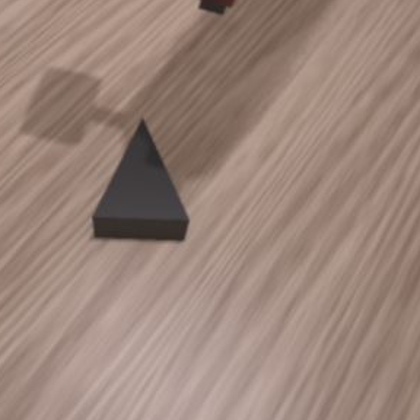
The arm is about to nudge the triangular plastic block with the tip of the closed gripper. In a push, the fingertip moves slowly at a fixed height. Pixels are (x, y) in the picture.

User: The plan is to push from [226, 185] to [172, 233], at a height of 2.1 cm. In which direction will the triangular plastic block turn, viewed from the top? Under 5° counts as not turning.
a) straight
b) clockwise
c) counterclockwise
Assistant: b
